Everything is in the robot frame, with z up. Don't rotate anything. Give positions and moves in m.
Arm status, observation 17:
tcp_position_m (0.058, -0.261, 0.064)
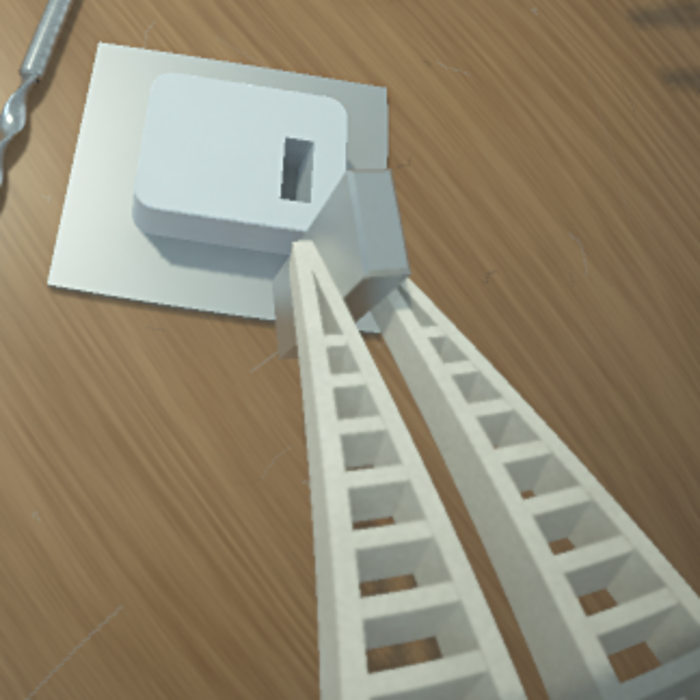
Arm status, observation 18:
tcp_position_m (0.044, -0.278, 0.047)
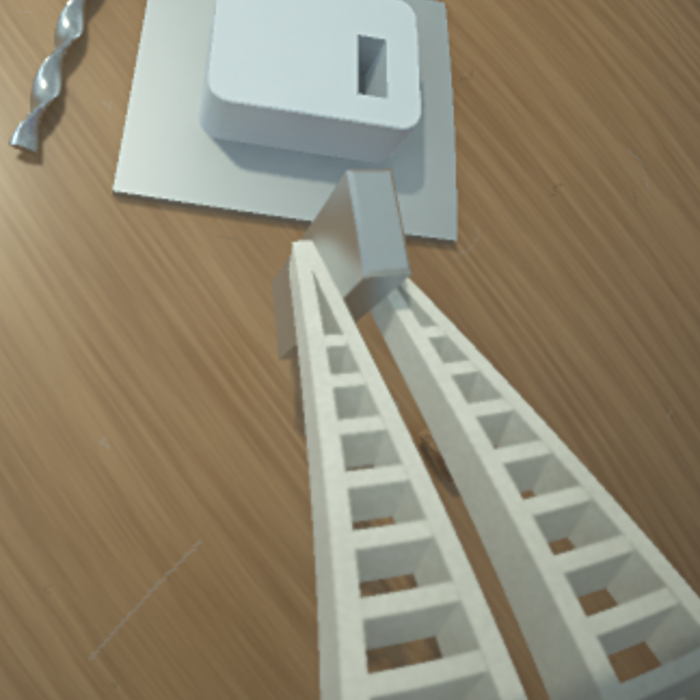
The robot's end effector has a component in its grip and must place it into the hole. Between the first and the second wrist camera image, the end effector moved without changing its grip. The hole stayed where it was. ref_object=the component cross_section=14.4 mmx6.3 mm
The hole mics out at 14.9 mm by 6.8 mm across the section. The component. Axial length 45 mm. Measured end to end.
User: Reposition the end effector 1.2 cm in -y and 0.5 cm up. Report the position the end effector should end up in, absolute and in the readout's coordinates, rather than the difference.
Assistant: (0.044, -0.290, 0.052)
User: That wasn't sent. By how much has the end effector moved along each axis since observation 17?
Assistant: (-0.014, -0.017, -0.017)
